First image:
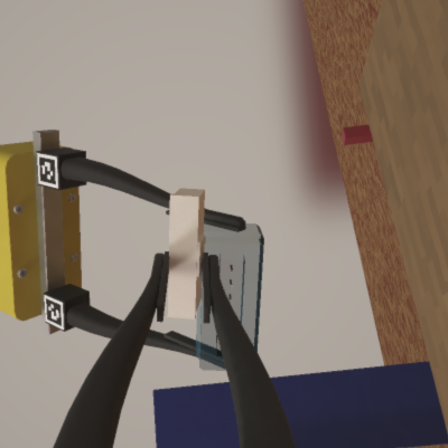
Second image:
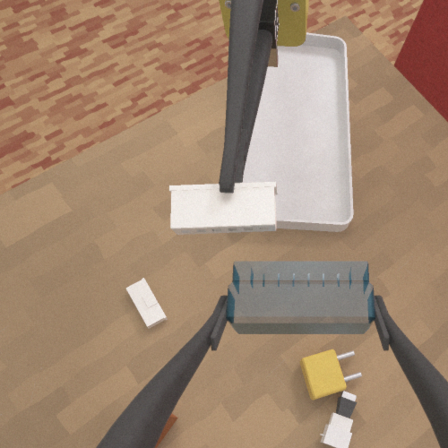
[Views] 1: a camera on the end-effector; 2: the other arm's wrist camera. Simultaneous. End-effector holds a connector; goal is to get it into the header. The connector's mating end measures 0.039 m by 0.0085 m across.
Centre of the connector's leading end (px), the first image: (191, 244)
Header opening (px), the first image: (230, 309)
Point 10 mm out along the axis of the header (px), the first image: (231, 321)
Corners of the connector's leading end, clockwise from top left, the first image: (180, 188), (205, 189), (201, 298), (177, 296)
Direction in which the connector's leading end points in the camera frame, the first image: [0.16, -0.23, 0.96]
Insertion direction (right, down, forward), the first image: [0.02, -0.27, 0.96]
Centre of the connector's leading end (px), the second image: (224, 230)
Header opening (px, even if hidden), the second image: (301, 270)
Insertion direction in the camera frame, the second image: [0.00, 0.94, -0.35]
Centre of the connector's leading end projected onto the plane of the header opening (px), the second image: (223, 256)
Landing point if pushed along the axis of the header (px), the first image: (191, 234)
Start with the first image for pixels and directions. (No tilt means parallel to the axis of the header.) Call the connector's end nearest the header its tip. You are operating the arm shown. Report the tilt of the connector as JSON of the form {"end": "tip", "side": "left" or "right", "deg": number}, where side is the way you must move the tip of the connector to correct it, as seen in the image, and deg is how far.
{"end": "tip", "side": "left", "deg": 7.8}
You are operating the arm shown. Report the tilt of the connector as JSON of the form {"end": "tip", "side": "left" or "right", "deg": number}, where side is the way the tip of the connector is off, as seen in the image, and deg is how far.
{"end": "tip", "side": "right", "deg": 7.8}
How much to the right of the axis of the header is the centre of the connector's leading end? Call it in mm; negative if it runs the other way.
-13
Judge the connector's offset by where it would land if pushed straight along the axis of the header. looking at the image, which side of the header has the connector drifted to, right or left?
left
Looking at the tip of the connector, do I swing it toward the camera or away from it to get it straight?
Toward
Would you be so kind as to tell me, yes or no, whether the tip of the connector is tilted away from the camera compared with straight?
Yes
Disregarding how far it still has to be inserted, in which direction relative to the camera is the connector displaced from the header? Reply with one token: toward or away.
toward
